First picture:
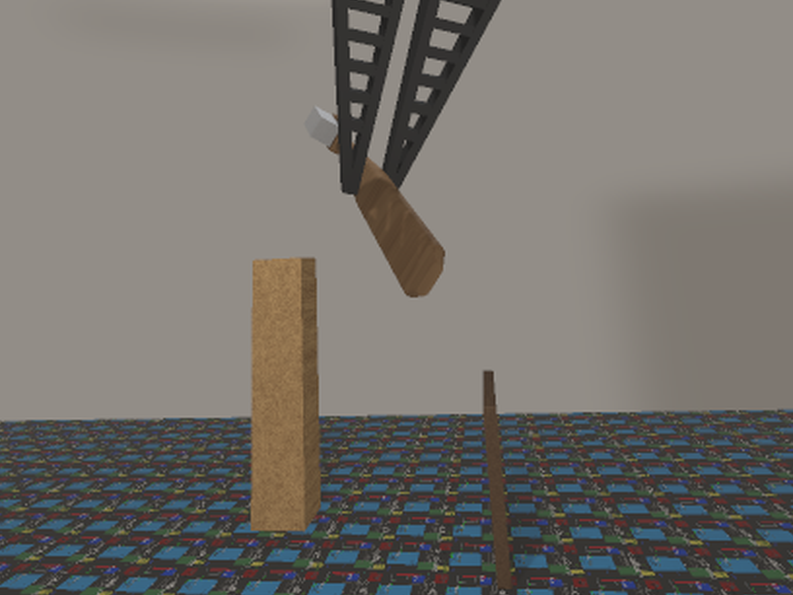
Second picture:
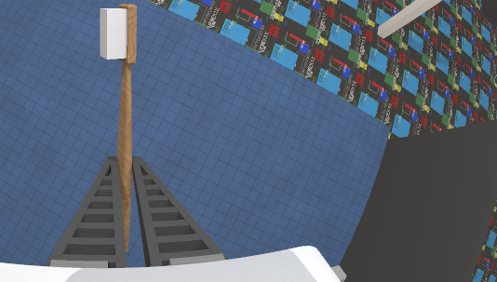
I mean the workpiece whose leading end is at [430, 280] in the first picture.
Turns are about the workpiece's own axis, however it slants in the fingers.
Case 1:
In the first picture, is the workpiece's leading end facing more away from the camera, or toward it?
toward
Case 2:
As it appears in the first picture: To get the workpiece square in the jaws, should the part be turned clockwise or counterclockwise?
counterclockwise
